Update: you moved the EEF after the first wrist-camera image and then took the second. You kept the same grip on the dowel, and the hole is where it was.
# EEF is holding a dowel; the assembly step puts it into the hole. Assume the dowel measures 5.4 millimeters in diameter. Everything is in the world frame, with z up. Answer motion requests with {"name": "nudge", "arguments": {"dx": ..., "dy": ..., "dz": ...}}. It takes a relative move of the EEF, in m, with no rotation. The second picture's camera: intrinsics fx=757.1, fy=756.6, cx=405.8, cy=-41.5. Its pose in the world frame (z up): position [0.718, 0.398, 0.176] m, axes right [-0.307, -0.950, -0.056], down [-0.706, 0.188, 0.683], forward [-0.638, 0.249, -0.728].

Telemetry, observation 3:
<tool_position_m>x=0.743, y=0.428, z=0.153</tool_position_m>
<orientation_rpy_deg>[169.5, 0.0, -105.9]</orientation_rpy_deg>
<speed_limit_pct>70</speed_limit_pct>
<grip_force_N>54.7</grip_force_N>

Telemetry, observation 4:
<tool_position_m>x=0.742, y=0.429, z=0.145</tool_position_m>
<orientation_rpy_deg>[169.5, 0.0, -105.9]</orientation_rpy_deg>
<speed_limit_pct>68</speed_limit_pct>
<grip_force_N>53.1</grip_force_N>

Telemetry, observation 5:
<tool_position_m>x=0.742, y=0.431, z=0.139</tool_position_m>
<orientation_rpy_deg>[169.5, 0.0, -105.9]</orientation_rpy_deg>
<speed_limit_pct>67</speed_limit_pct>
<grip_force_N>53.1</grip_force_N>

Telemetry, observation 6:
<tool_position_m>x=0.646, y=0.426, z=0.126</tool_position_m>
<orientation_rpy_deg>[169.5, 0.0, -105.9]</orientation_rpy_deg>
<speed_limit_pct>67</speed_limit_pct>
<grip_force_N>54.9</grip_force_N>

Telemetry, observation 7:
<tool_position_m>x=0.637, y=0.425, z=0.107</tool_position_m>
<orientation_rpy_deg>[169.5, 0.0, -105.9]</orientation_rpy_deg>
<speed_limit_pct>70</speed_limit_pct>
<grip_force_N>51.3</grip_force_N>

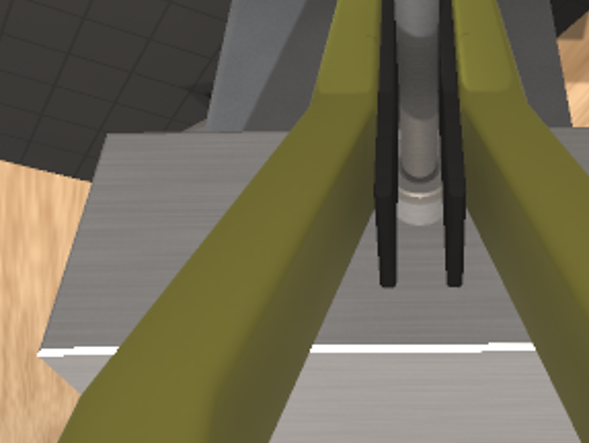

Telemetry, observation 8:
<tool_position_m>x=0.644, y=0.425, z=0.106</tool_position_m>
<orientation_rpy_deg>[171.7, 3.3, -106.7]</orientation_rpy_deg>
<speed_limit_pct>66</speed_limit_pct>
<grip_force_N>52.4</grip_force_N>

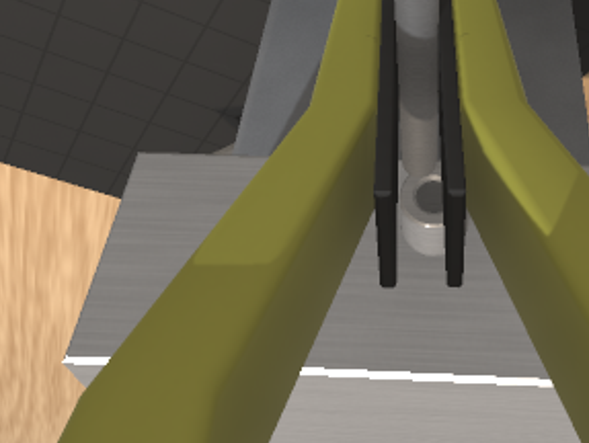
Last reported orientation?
[171.7, 3.3, -106.7]

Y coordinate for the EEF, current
0.425 m

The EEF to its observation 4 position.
{"name": "nudge", "arguments": {"dx": 0.098, "dy": 0.004, "dz": 0.039}}
